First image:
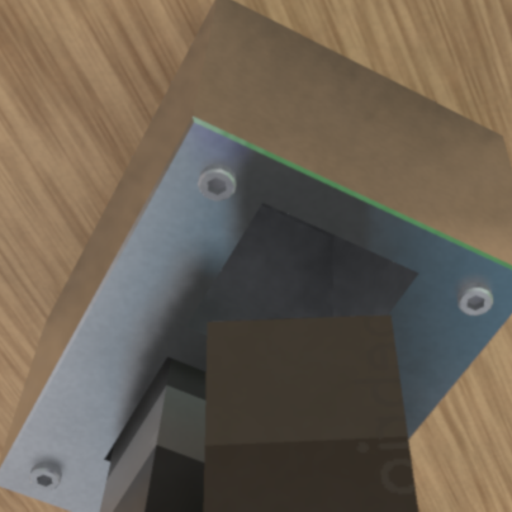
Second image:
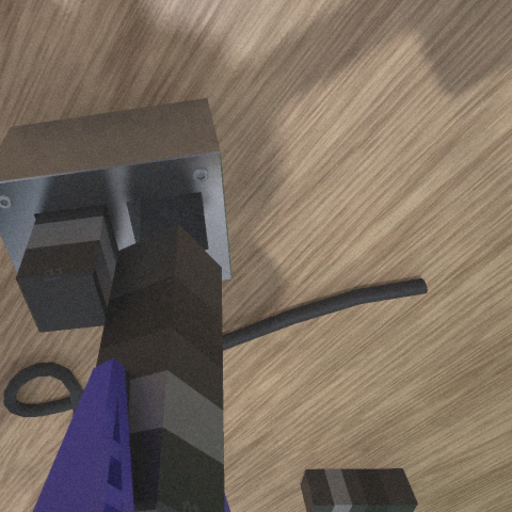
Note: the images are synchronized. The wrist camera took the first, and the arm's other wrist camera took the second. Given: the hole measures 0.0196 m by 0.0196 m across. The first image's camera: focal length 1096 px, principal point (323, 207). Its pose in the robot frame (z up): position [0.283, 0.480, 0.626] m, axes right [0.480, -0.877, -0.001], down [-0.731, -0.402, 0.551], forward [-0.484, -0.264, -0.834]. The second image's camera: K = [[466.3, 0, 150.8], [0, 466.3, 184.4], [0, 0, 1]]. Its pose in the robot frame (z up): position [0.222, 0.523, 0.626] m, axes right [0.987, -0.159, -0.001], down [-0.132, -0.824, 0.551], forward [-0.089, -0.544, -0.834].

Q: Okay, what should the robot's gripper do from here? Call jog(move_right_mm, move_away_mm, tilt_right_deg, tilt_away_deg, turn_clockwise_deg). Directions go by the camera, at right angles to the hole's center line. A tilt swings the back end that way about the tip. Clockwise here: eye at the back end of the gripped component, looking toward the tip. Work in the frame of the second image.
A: jog(0.0, -0.1, 6, -9, 28)
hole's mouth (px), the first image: (300, 300)
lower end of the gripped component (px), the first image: (299, 369)
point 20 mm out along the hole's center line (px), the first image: (296, 426)
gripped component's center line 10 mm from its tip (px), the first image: (304, 450)
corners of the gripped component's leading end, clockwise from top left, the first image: (216, 321), (381, 314), (374, 413), (224, 419)
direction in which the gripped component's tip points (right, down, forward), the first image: [-0.06, -0.69, 0.72]
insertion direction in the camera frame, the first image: [0.00, -0.55, 0.83]
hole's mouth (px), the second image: (168, 226)
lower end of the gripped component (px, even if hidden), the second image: (170, 256)
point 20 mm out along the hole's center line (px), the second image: (171, 280)
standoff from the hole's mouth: 12 mm
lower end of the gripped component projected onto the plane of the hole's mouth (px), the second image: (169, 226)
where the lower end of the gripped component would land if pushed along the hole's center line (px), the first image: (301, 300)
